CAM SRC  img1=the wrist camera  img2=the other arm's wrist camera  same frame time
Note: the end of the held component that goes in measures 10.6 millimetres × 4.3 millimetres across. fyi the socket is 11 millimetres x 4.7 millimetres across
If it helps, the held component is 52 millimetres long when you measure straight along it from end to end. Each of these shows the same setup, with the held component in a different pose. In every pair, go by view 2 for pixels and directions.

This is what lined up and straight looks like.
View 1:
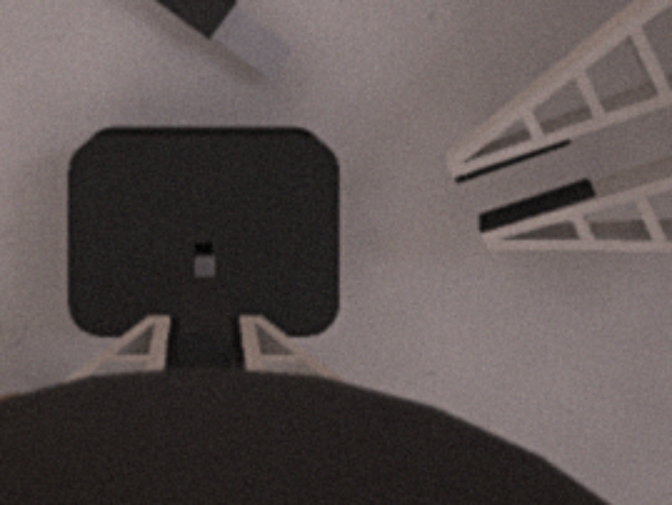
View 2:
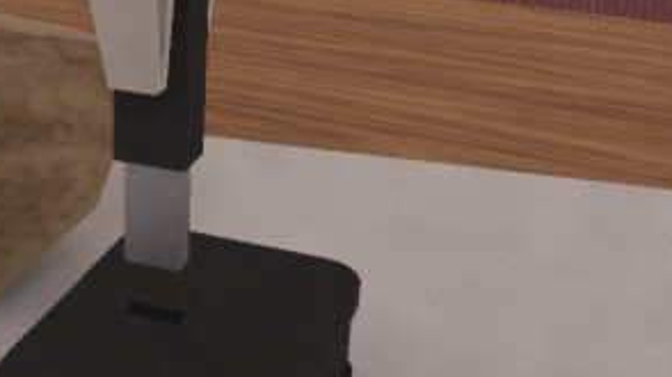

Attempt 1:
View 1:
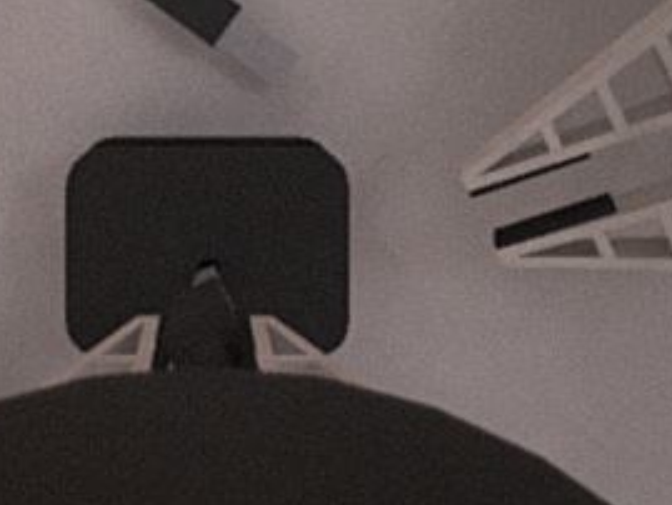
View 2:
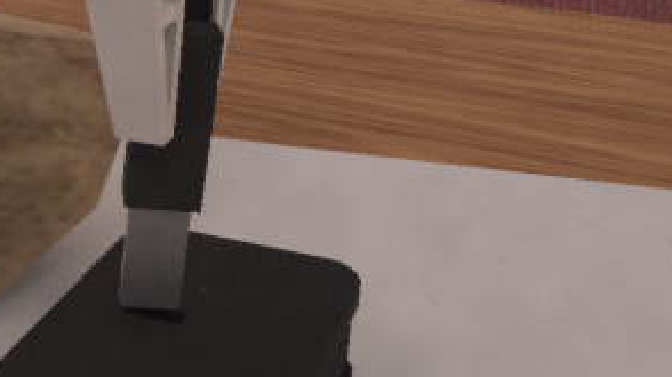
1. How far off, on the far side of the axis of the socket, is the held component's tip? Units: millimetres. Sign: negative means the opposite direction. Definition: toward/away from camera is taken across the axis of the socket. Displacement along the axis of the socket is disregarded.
-1.1

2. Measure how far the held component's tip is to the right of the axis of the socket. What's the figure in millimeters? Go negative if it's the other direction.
-1.3

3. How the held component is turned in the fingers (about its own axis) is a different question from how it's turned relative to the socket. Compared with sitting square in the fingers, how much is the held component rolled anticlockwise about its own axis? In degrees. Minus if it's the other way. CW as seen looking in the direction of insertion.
27

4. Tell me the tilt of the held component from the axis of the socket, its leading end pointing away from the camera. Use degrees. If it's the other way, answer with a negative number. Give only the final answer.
-2
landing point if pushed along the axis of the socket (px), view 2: [147, 314]
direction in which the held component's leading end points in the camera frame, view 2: [-0.08, 0.93, 0.35]

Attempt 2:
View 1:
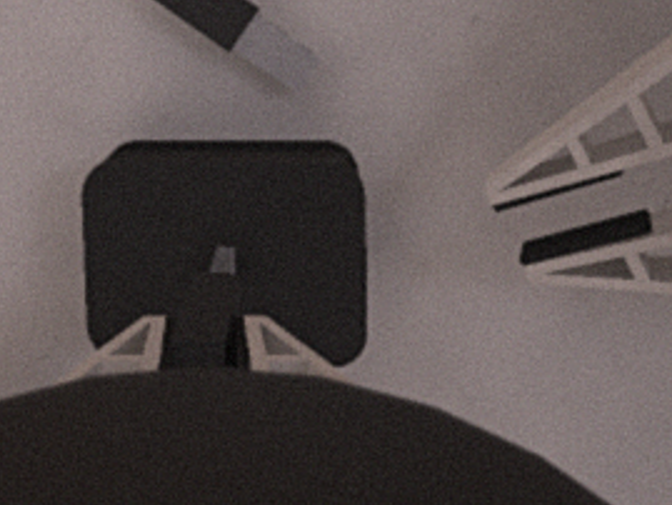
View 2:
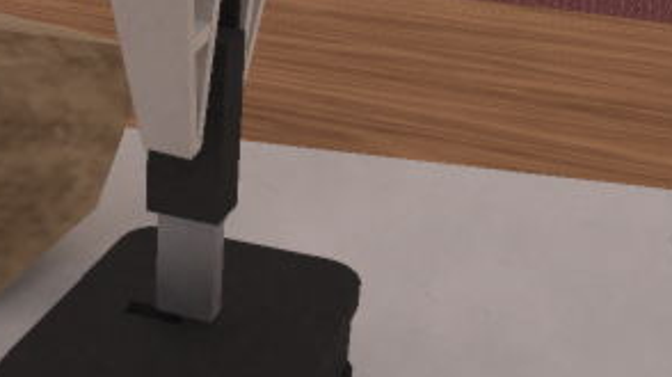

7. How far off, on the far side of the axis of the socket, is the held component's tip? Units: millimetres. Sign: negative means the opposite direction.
-3.5

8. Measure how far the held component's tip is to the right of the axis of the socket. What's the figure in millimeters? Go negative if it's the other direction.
5.9

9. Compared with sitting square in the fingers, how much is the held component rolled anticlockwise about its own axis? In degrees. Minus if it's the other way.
0

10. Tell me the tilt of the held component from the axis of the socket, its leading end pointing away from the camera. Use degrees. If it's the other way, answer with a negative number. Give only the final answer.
0
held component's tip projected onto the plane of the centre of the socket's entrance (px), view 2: [187, 322]
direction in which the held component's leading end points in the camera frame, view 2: [0.00, 0.93, 0.37]

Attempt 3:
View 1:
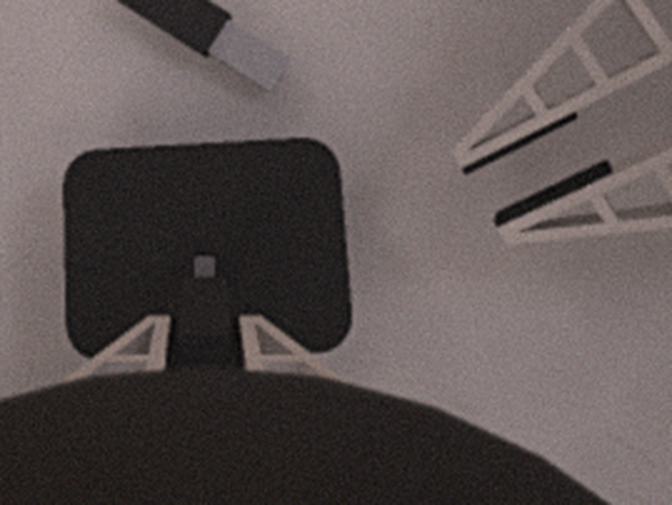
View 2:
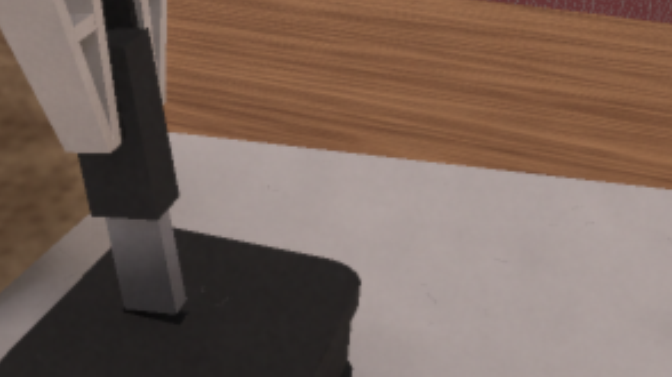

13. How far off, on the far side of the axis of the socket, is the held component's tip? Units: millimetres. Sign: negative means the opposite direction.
0.1

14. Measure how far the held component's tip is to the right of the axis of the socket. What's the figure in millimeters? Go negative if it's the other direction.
0.0

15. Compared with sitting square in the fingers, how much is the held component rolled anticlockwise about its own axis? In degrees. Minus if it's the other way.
0
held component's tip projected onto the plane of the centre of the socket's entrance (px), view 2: [155, 311]
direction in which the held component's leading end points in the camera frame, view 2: [0.20, 0.91, 0.36]
